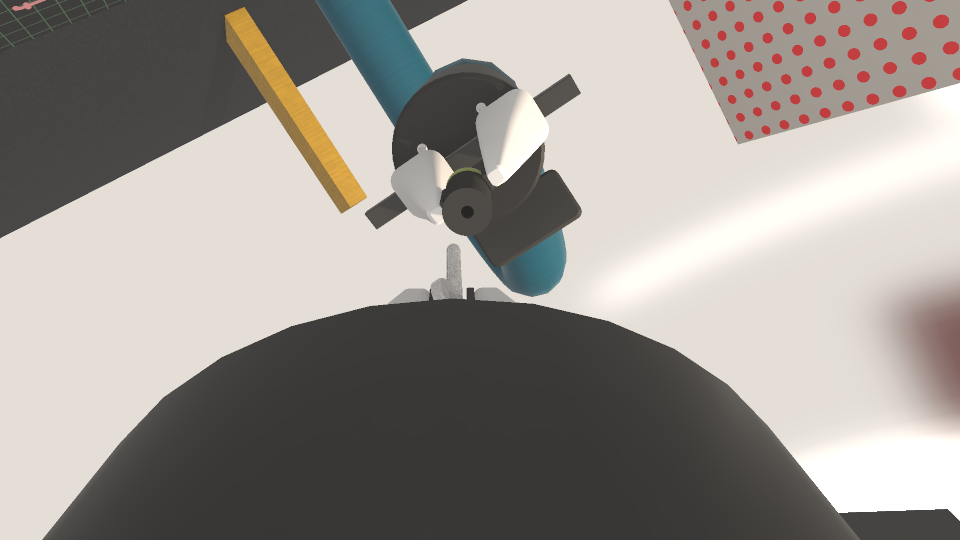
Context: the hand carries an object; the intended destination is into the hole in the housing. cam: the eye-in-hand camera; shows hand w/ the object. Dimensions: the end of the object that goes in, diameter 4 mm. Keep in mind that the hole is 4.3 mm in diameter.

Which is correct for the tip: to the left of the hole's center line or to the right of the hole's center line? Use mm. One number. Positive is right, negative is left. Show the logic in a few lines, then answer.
Tip at [453, 249], hole at [467, 212]
Gap along the axis ≈ 28.8 mm
Pushed straight in, it lands at [456, 218]
Its miss has a component of 10.5 px left
Scale that way ≈ 3.01 px/mm
Offset = 10.5 / 3.01 = 3.5 mm
Answer: -3.5

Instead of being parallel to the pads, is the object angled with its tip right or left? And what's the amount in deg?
0°

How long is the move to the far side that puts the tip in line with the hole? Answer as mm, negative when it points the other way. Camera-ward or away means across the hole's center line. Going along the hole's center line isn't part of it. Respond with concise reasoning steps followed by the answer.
Tip at [453, 249], hole at [467, 212]
Gap along the axis ≈ 28.8 mm
Pushed straight in, it lands at [456, 218]
Its miss has a component of 6.5 px to the far side
Scale that way ≈ 2.87 px/mm
Offset = 6.5 / 2.87 = 2.3 mm
Answer: -2.3

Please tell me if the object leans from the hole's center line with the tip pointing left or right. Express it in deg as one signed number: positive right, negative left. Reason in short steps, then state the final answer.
Tip at [453, 249]
30 mm back along its center line: [454, 294]
If it were straight, that would be at [449, 295]
The difference has a component of 5.0 px right
At about 4.23 px/mm, that's 5.0 / 4.23 = 1.2 mm
Its tail end leans asin(1.2 / 30) = 2° that way, so its tip points left
Answer: -2
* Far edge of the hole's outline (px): [466, 218]
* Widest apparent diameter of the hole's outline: 13 px
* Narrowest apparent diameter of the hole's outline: 12 px
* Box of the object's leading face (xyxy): [446, 243, 460, 255]
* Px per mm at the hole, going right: 3.0
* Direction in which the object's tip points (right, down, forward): [-0.05, -0.39, 0.92]
